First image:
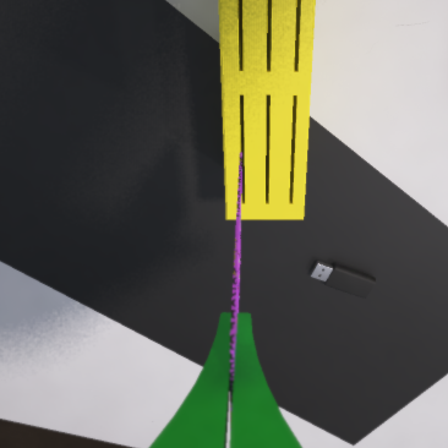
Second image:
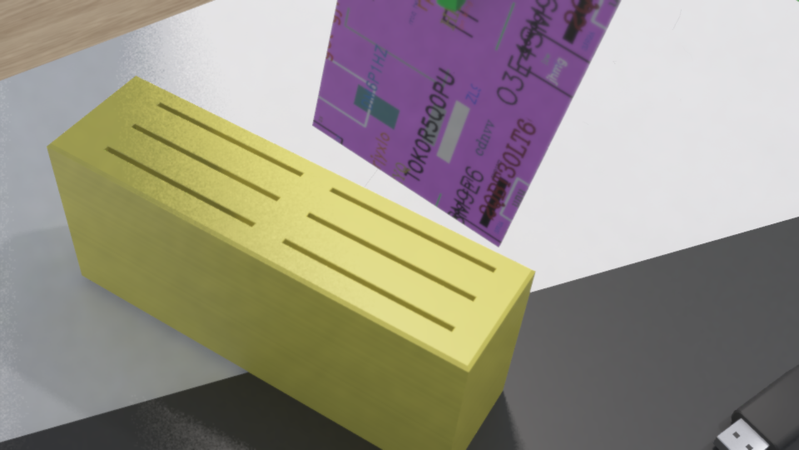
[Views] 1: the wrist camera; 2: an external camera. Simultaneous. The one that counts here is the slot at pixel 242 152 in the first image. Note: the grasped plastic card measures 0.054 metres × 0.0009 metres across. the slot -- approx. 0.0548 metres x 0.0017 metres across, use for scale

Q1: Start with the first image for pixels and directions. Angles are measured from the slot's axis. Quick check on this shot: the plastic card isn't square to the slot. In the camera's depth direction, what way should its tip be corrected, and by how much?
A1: Away from the camera, 9°

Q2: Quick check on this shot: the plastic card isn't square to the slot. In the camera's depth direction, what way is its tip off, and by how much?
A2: Toward the camera, 9°

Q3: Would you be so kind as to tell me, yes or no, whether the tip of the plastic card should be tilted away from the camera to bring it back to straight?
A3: Yes

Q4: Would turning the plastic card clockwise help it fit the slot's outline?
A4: No.

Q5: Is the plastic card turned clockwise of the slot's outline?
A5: Yes.

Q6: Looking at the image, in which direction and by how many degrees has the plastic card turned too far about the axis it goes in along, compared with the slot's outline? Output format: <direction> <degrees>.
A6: clockwise 2

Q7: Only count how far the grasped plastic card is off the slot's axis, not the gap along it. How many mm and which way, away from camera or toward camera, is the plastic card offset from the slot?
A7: 8 mm away from the camera.

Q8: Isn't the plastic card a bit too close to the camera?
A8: No
